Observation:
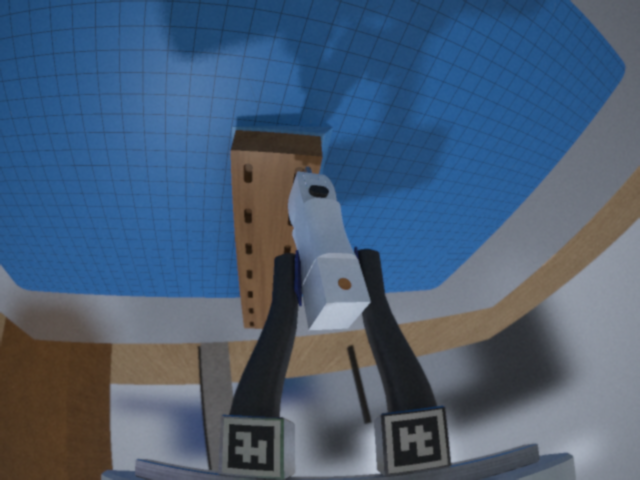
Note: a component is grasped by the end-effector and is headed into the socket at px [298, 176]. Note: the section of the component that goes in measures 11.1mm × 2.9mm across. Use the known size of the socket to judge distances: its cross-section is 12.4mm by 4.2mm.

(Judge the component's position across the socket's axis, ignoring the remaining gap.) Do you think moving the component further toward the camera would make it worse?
Yes
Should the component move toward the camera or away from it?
away
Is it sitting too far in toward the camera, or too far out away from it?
Too far in toward the camera
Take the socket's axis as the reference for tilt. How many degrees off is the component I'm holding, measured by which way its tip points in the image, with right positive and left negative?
-7°
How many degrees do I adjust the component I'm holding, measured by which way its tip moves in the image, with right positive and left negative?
7°
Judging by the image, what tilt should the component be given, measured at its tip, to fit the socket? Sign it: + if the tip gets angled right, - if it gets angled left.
7°
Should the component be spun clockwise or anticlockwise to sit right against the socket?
anticlockwise
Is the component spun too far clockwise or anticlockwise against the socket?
clockwise
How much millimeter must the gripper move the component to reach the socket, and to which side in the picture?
3.0 mm to the left
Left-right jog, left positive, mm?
3.0 mm
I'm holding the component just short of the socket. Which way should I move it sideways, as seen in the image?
Left.
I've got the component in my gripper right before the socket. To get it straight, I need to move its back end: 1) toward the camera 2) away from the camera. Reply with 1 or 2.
2
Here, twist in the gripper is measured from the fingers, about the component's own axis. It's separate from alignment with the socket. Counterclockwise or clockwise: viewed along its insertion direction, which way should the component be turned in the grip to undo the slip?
It should be turned counterclockwise in the grip.
